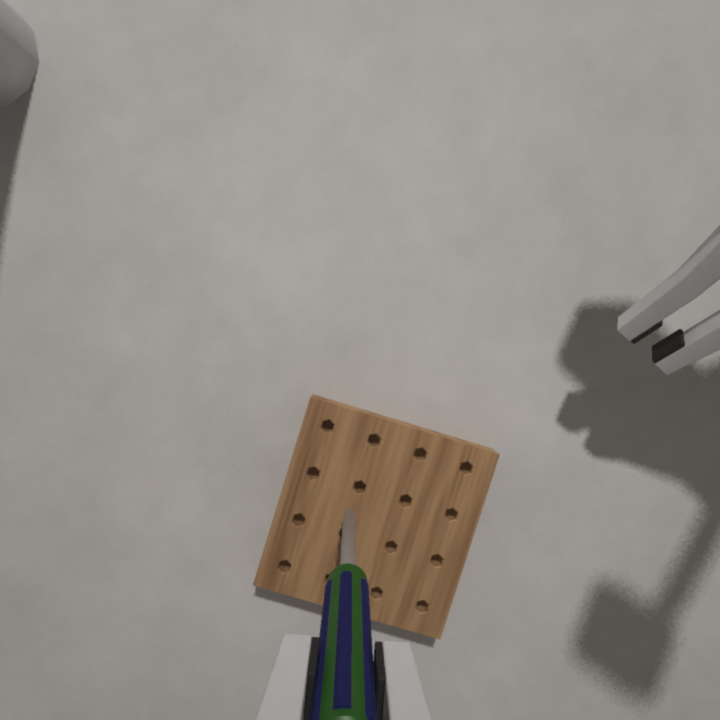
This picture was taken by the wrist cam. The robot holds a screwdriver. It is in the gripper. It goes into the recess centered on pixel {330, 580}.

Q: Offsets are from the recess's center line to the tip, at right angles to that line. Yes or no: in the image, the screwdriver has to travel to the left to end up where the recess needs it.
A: Yes

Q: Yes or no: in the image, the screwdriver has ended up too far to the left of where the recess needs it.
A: No

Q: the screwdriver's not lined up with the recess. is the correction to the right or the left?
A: to the left

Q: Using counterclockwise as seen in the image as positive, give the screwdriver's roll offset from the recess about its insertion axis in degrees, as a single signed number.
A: 12

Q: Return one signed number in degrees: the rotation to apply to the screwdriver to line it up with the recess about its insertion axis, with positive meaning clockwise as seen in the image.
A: 12

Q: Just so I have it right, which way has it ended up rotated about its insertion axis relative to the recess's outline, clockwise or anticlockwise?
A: Anticlockwise

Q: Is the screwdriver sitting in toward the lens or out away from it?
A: in

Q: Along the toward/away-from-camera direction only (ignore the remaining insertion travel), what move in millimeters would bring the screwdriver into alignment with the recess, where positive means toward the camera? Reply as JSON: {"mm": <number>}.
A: {"mm": -39.4}
